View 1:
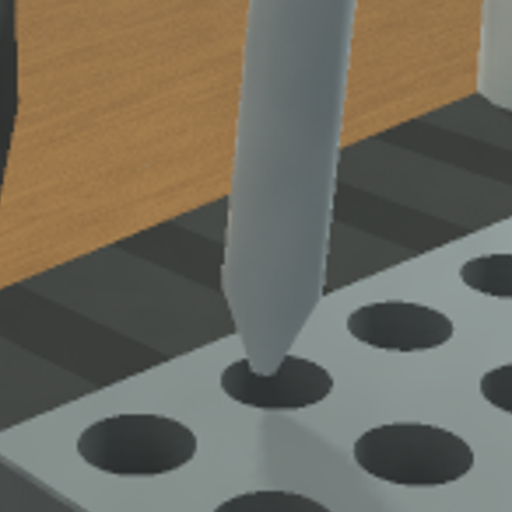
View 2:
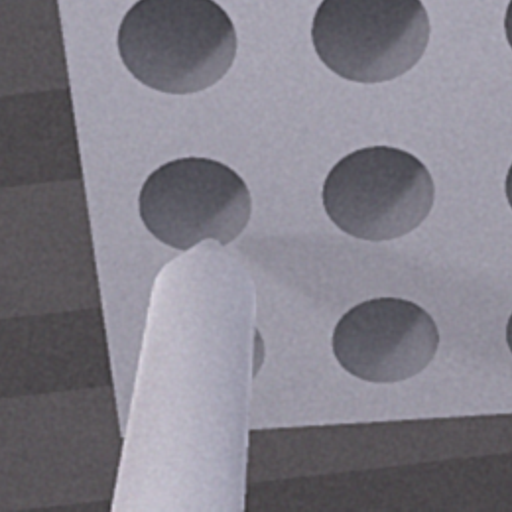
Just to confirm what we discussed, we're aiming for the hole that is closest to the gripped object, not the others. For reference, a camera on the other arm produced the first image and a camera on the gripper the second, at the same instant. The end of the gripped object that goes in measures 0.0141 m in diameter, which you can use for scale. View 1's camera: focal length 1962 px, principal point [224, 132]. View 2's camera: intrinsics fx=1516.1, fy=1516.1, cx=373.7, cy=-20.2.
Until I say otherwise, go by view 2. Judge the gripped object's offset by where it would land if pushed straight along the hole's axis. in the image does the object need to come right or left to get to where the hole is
left

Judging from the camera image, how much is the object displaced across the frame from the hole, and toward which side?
2.8 mm toward the right

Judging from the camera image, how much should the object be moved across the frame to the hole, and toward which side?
2.8 mm toward the left

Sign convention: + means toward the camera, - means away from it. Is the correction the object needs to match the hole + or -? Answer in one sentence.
The correction is +.

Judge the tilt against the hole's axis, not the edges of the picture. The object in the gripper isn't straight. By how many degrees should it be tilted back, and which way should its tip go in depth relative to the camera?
5.4°, tip toward the camera
